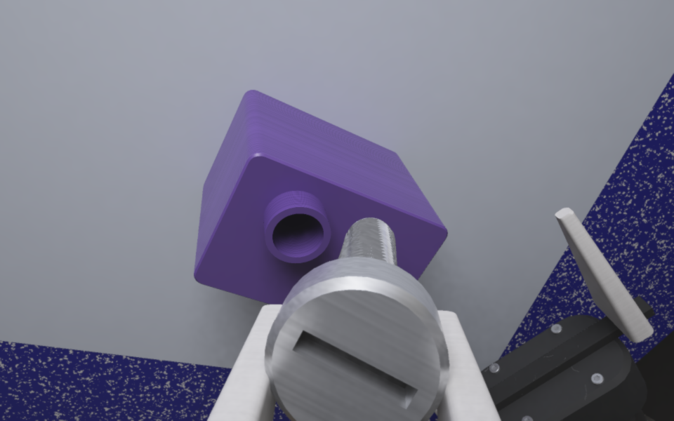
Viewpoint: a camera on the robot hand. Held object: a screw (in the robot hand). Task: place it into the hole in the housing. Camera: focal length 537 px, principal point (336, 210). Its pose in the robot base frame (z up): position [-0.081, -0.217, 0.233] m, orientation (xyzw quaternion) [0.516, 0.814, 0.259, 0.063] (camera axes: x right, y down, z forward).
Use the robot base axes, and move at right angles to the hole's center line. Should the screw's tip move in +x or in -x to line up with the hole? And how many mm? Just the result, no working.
13 mm +x
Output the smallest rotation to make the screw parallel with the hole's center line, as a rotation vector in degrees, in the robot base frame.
[-21, 10, 0]
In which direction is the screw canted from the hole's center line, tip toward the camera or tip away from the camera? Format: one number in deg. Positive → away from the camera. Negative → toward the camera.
22
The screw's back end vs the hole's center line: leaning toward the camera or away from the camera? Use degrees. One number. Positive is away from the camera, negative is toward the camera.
-22
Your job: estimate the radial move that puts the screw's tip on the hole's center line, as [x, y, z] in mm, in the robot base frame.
[12.8, -17.7, 0.0]
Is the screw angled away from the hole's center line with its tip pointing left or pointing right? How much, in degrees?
9° right
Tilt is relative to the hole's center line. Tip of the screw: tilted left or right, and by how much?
Right by 9°
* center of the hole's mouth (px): (298, 235)
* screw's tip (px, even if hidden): (370, 241)
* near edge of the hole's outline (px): (291, 214)
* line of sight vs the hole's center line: 32°
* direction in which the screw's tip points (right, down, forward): [0.09, -0.19, 0.98]
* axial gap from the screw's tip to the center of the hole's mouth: 12 mm
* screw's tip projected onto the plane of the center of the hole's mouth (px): (362, 222)
